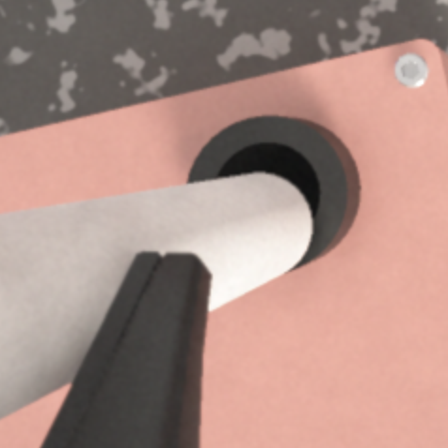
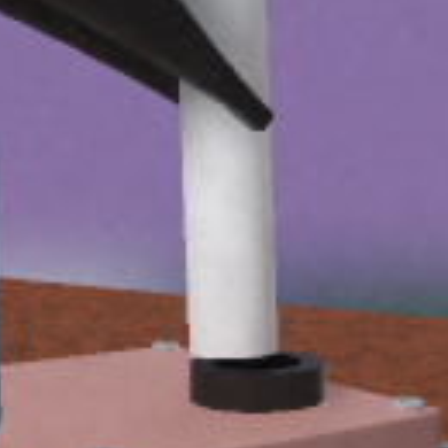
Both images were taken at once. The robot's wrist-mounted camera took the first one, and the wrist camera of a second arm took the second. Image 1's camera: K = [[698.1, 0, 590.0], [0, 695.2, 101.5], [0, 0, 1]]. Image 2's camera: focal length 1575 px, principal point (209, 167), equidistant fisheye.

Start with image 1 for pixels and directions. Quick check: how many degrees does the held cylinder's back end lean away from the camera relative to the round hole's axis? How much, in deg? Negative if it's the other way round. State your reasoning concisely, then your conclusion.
Leading end at (258, 226)
50 mm back along its center line: (18, 305)
If it were straight, that would be at (24, 289)
The difference has a component of 8.2 px farther from the camera
At about 11.09 px/mm, that's 8.2 / 11.09 = 0.7 mm
Its back end leans asin(0.7 / 50) = 1° that way, so its leading end points closer to the camera
Answer: 1

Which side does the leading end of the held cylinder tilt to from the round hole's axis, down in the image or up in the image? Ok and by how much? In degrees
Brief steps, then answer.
Leading end at (258, 226)
50 mm back along its center line: (18, 305)
If it were straight, that would be at (24, 289)
The difference has a component of 14.3 px down in the image
At about 10.67 px/mm, that's 14.3 / 10.67 = 1.3 mm
Its back end leans asin(1.3 / 50) = 1° that way, so its leading end points up in the image
Answer: up, 1 deg

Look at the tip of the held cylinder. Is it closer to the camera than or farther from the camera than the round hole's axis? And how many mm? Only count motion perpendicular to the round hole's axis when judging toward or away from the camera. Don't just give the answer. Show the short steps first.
Image 1: leading end at (258, 226), round hole at (266, 195)
Image 2: leading end at (233, 350), round hole at (257, 361)
Let g be the gap along the axis, d the offset away from image 1's camera, and s the offset downward in image 1
s ≈ 4.9 mm
In image 1 it looks 2.0 mm out along the axis: 0.39 g + 0.92 d - 0.04 s = 2.0
In image 2 it looks 2.2 mm out along the axis: 0.98 g + 0.15 d - 0.11 s = 2.2
Solving: g = 2.6 mm, d = 1.3 mm
Answer: farther, 1.3 mm
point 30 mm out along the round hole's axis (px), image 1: (165, 212)
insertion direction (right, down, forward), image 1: [-0.04, 0.06, 1.00]
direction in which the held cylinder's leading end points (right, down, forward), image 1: [-0.03, 0.03, 1.00]
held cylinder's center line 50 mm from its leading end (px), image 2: (224, 99)
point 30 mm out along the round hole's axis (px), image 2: (256, 213)
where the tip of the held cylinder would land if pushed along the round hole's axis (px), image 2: (233, 363)
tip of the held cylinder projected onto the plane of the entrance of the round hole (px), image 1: (264, 224)

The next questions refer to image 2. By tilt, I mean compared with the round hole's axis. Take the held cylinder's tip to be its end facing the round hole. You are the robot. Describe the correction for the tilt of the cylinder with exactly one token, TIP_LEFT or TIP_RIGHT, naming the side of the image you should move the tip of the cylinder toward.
TIP_LEFT

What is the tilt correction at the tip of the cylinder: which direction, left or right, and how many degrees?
Left, 2°

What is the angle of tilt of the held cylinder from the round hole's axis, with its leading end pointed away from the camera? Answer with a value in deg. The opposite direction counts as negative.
0
